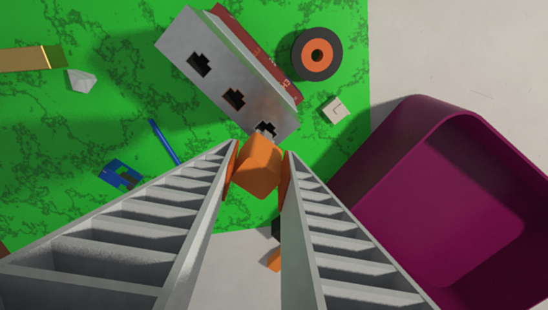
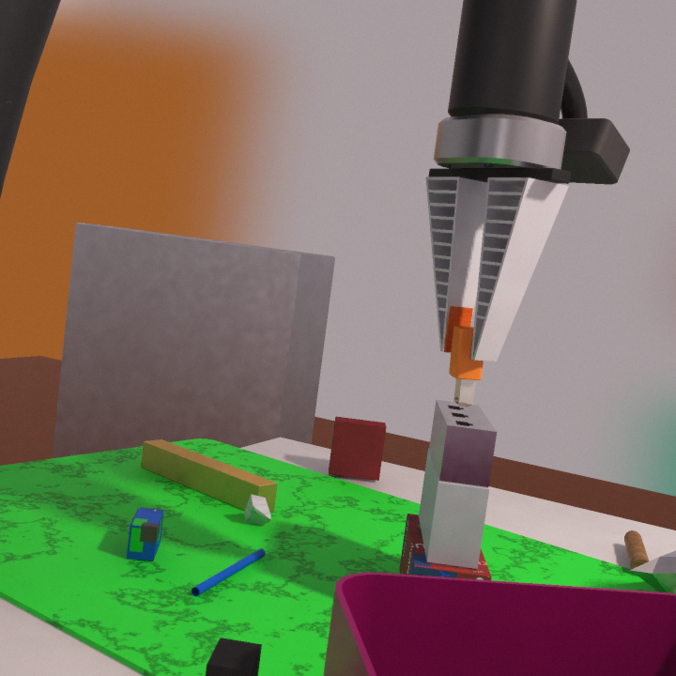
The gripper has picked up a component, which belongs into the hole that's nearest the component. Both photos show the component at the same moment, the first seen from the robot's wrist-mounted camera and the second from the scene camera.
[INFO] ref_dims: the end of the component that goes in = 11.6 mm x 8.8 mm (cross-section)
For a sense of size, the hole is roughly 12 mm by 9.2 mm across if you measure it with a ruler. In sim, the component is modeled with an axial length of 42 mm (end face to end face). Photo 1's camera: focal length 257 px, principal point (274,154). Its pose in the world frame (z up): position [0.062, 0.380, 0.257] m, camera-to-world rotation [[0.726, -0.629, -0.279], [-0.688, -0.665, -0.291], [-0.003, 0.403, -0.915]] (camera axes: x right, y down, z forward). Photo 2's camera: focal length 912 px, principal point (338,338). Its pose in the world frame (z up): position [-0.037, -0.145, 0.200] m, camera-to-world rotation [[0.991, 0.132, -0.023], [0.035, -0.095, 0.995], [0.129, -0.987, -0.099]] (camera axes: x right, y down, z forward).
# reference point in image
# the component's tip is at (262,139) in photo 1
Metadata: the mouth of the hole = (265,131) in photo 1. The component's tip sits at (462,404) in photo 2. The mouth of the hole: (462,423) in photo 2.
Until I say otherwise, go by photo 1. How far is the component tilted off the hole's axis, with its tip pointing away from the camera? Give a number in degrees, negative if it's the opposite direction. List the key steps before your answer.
If it were straight, the component would be seen about 20° from end-on
It's seen about 23° from end-on
Its rear end leans 23 - 20 = 3° further from the camera, so its tip points nearer to the camera
Answer: -3

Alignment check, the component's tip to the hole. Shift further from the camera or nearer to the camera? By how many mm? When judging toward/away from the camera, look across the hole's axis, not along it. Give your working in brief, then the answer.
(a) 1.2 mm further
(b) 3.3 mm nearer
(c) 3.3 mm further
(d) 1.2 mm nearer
Photo 1: tip at (262,139), hole at (265,131)
Photo 2: tip at (462,404), hole at (462,423)
Let g be the gap along the axis, d the offset away from photo 1's camera, and s the offset to the right in photo 1
s ≈ -1.2 mm
In photo 1 it looks 4.5 mm out along the axis: 0.32 g + 0.95 d + 0.01 s = 4.5
In photo 2 it looks 10.3 mm out along the axis: 0.99 g - 0.13 d - 0.12 s = 10.3
Solving: g = 10.4 mm, d = 1.2 mm
Answer: d

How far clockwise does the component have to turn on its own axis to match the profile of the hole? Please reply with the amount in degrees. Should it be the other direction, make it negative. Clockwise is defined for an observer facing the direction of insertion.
8
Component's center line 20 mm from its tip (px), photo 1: (260,155)
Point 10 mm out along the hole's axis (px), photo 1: (265,137)
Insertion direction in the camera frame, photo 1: [0.00, -0.40, 0.92]
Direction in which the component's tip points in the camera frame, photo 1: [0.03, -0.44, 0.90]
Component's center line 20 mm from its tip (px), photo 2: (465,368)
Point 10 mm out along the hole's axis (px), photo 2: (465,405)
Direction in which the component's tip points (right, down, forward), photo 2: [-0.08, 0.99, 0.12]
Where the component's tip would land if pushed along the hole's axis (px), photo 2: (459,423)
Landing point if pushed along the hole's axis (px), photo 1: (263,133)
